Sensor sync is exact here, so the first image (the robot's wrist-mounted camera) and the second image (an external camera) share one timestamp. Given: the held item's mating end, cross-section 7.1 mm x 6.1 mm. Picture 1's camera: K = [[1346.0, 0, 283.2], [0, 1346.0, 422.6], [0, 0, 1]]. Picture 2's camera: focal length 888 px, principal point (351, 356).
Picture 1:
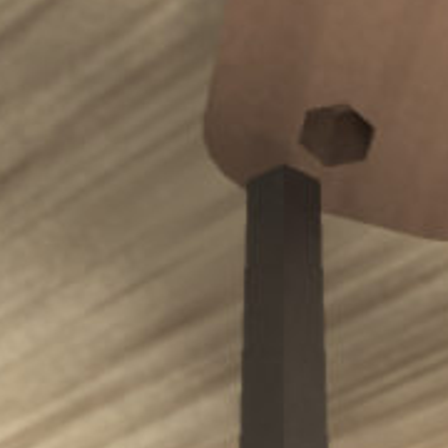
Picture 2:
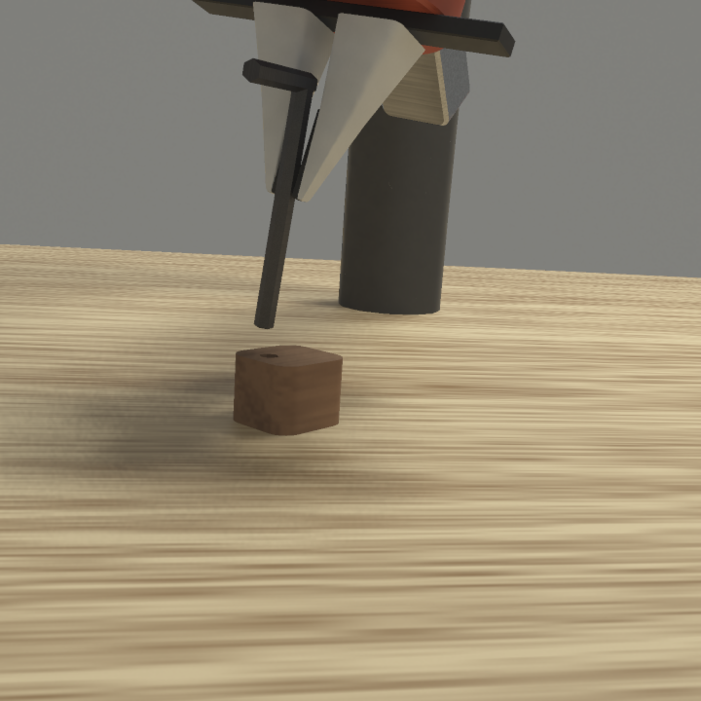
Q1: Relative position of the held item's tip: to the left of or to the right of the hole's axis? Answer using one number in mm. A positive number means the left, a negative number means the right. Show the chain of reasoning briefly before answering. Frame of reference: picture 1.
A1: Tip at (283, 193), hole at (336, 135)
Gap along the axis ≈ 9.8 mm
Pushed straight in, it lands at (298, 125)
Its miss has a component of 39.3 px to the left
Scale that way ≈ 11.14 px/mm
Offset = 39.3 / 11.14 = 3.5 mm
Answer: +3.5

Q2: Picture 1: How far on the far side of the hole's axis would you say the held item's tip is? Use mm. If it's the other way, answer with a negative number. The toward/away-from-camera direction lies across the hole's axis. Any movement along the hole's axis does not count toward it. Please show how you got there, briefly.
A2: Picture 1: tip at (283, 193), hole at (336, 135)
Picture 2: tip at (263, 326), hole at (269, 355)
Let g be the gap along the axis, d the offset away from picture 1's camera, and s the offset to the right in picture 1
s ≈ -3.5 mm
In picture 1 it looks 5.5 mm out along the axis: 0.59 g + 0.81 d + 0.02 s = 5.5
In picture 2 it looks 10.1 mm out along the axis: 0.98 g - 0.15 d - 0.14 s = 10.1
Solving: g = 9.8 mm, d = -0.2 mm
Answer: -0.2

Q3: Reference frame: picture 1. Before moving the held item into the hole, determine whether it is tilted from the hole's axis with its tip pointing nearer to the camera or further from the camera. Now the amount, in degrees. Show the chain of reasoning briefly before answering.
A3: If it were straight, the held item would be seen about 39° from end-on
It's seen about 38° from end-on
Its rear end leans 39 - 38 = 1° nearer to the camera, so its tip points further from the camera
Answer: Further, 1 degree

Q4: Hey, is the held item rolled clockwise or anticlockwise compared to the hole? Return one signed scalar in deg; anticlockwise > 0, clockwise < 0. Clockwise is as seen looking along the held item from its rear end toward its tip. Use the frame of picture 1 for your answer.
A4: +12

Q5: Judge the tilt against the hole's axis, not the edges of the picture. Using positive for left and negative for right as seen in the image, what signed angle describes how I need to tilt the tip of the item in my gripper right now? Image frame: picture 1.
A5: -8°
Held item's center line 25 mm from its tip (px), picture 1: (283, 410)
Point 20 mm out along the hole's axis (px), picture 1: (309, 284)
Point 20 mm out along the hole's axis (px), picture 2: (271, 299)
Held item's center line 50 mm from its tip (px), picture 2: (286, 185)
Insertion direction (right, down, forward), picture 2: [-0.06, 0.98, 0.20]
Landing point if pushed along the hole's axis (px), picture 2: (262, 354)

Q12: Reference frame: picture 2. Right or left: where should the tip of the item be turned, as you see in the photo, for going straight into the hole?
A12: right

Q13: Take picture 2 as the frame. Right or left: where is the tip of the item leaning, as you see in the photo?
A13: left
